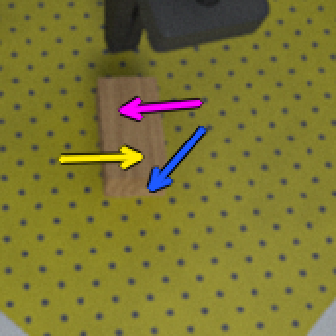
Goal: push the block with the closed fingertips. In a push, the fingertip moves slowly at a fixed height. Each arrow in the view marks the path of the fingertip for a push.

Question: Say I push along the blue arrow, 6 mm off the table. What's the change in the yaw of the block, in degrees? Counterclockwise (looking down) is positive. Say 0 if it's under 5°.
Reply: -23
